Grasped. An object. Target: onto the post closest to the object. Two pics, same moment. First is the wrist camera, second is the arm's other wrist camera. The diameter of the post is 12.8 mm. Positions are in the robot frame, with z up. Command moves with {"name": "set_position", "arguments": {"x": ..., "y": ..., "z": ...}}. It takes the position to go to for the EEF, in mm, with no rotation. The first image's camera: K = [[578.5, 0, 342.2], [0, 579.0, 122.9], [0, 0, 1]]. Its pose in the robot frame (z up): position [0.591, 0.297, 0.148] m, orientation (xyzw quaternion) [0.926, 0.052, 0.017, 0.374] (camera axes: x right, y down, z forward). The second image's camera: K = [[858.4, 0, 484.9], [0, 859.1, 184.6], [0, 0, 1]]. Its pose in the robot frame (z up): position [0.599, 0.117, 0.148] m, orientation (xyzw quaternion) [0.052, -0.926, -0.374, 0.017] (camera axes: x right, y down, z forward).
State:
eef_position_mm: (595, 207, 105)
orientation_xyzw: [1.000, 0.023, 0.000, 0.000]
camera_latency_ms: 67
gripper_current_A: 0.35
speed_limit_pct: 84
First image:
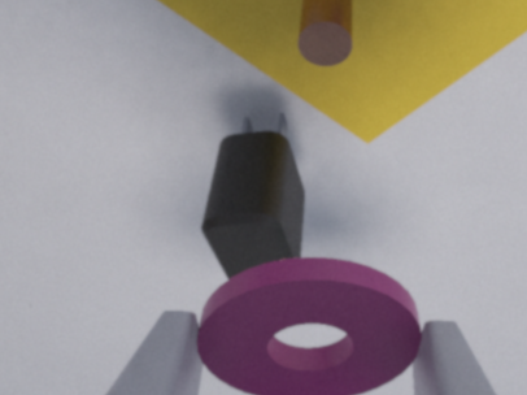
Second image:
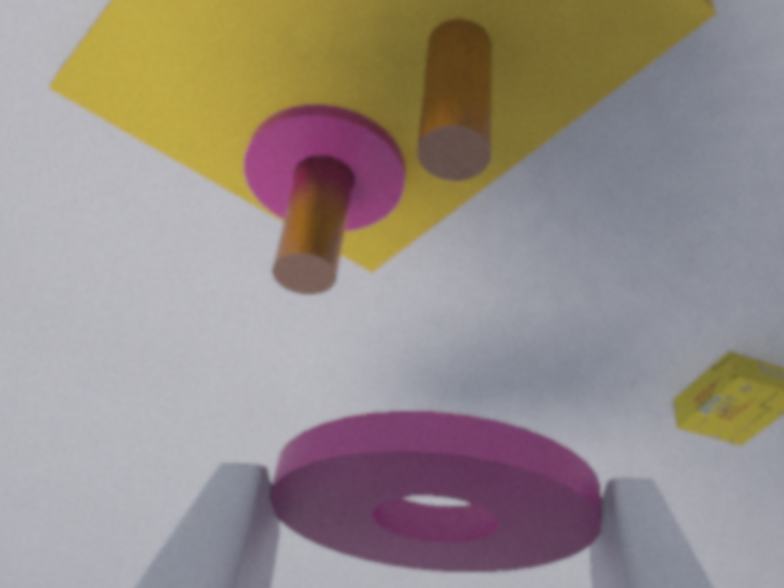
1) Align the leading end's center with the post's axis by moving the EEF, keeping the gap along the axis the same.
{"name": "set_position", "arguments": {"x": 595, "y": 216, "z": 105}}

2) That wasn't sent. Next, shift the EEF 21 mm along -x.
{"name": "set_position", "arguments": {"x": 574, "y": 207, "z": 105}}
